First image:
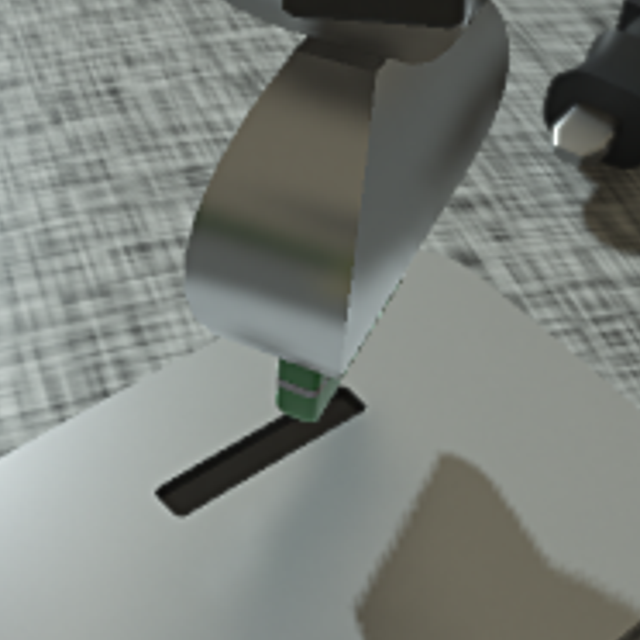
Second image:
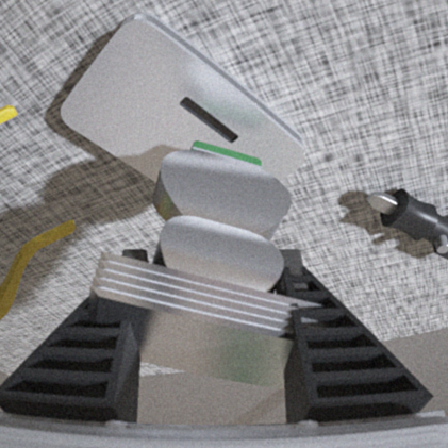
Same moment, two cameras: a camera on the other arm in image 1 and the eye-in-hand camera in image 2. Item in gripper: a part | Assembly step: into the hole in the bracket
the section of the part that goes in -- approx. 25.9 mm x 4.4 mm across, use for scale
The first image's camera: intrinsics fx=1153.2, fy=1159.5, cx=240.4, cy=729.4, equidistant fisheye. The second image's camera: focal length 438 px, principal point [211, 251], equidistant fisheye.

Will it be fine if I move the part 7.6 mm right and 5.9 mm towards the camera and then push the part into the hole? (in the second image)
No. That move goes the wrong way. Twist the part 26 degrees clockwise, as seen from its tail end. Move the part 7.6 mm left and 5.9 mm towards the camera. Then slide it straight in.
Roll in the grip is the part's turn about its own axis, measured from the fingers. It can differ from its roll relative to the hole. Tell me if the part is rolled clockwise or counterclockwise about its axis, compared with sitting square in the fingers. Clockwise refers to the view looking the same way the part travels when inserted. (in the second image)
Clockwise
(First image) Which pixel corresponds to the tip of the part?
[343, 339]
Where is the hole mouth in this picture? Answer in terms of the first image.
[264, 447]
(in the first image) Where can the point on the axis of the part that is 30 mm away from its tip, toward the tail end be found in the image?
[373, 97]
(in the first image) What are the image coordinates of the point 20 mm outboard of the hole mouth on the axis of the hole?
[275, 310]
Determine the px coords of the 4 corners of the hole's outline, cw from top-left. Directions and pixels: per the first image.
[150, 491], [341, 382], [370, 407], [179, 520]
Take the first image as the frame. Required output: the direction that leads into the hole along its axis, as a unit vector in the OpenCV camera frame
[-0.04, 0.45, 0.89]
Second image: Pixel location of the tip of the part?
[226, 153]
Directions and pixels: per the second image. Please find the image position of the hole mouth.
[209, 120]
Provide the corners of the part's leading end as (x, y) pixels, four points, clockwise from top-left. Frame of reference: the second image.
[195, 139], [261, 158], [257, 167], [192, 148]
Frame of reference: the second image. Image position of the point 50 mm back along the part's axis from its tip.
[213, 263]
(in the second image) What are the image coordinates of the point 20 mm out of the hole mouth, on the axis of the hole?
[204, 154]
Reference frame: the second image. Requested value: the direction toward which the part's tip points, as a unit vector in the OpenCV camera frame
[0.10, -0.77, 0.63]
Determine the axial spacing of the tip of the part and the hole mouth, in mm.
10.9 mm
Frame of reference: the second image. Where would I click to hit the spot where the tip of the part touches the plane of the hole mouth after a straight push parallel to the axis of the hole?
[228, 135]
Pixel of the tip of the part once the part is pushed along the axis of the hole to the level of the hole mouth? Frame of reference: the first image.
[333, 409]
